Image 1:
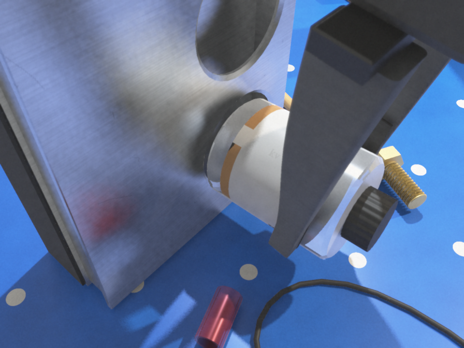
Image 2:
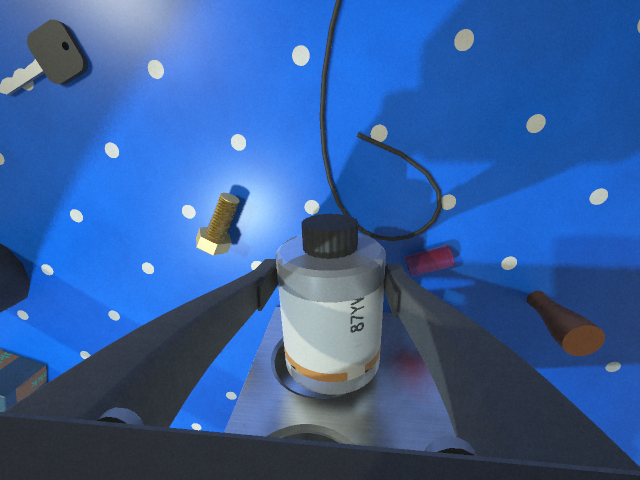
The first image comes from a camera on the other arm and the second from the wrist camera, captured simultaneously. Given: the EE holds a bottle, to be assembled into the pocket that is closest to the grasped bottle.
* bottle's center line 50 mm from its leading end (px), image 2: [330, 273]
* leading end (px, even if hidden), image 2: [332, 357]

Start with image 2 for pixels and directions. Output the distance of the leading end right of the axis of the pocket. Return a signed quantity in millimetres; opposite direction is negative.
6.5

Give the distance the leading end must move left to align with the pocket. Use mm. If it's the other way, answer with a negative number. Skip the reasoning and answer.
6.5

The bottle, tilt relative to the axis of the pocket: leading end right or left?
right
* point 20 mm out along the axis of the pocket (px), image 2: [320, 326]
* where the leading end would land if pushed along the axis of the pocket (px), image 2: [332, 363]

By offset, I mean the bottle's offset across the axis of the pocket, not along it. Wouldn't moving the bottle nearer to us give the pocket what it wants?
No

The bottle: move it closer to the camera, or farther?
Farther
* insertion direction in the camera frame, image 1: [-0.75, -0.49, 0.44]
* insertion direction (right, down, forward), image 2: [0.00, 0.93, 0.36]
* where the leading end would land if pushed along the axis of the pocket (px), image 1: [231, 140]
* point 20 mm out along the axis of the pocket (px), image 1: [272, 159]
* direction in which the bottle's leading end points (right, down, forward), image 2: [0.03, 0.93, 0.37]
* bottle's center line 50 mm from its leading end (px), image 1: [328, 195]
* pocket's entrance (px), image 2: [320, 355]
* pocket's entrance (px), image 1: [240, 140]
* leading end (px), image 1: [238, 144]
